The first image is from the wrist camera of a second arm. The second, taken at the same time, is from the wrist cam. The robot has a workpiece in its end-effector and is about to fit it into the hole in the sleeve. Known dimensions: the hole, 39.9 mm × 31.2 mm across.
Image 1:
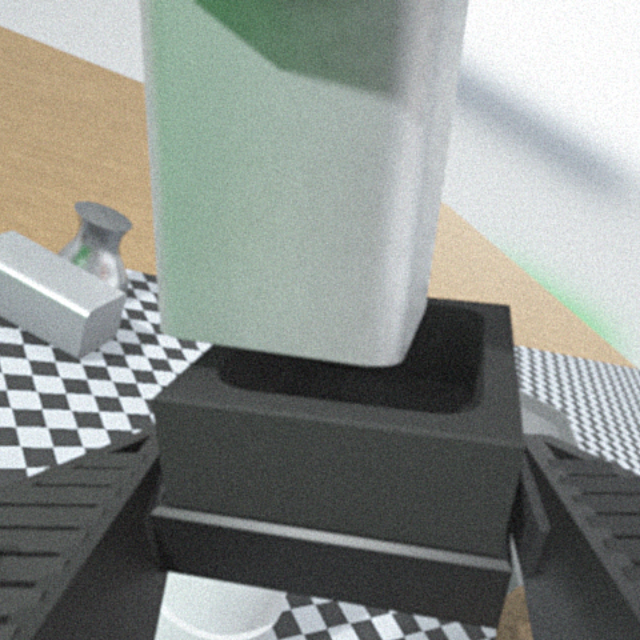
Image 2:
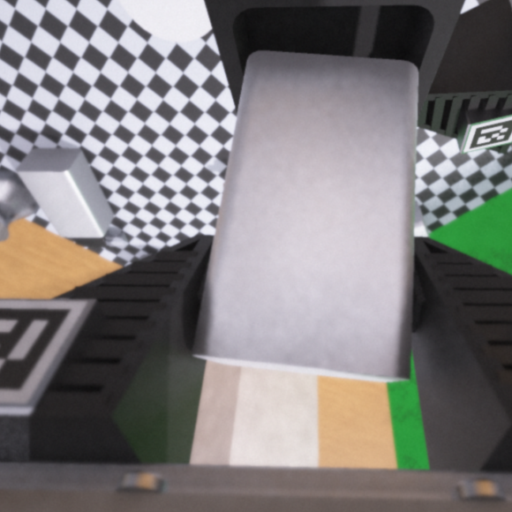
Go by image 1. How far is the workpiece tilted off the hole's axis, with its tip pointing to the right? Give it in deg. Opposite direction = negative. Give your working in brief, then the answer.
Tip at [311, 316]
30 mm back along its center line: [326, 46]
If it were straight, that would be at [313, 43]
The difference has a component of 12.0 px to the right
At about 9.09 px/mm, that's 12.0 / 9.09 = 1.3 mm
Its back end leans asin(1.3 / 30) = 2° that way, so its tip points to the left
Final answer: -2

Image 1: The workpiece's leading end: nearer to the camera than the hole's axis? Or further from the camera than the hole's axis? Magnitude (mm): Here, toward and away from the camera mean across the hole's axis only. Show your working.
Image 1: tip at [311, 316], hole at [368, 340]
Image 2: tip at [329, 102], hole at [330, 69]
Let g be the gap along the axis, d the offset away from image 1's camera, and s the offset to the right in image 1
s ≈ -7.8 mm
In image 1 it looks 2.7 mm out along the axis: 0.94 g + 0.34 d + 0.02 s = 2.7
In image 2 it looks -0.3 mm across the axis (right is positive): -0.99 d - 0.15 s = -0.3
Solving: g = 2.5 mm, d = 1.5 mm
Final answer: further, 1.5 mm

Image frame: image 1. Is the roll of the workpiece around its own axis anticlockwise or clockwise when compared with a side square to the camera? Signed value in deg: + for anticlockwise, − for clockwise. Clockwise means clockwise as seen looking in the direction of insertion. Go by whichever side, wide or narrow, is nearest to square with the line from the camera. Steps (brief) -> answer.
Across its tip, its midline runs from [212, 303] to [415, 330]
Square to the camera, that would run from [205, 308] to [415, 324]
So it's rolled about 14° clockwise
Final answer: -14

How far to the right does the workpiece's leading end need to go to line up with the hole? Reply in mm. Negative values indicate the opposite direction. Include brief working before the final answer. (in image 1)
Tip at [311, 316], hole at [368, 340]
Gap along the axis ≈ 2.5 mm
Pushed straight in, it lands at [311, 334]
Its miss has a component of 57.0 px to the left
Scale that way ≈ 7.29 px/mm
Offset = 57.0 / 7.29 = 7.8 mm
Final answer: 7.8

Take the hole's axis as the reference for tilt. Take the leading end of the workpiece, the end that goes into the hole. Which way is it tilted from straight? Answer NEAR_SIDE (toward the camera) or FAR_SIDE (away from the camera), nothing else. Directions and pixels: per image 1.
NEAR_SIDE
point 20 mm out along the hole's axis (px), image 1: [378, 176]
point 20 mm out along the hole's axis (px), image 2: [330, 147]
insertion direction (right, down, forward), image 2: [0.02, -0.96, 0.27]
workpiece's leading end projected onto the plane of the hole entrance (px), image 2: [329, 93]

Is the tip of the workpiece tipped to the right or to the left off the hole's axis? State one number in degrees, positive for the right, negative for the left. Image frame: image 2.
5

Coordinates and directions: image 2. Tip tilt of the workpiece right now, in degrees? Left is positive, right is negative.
-5°
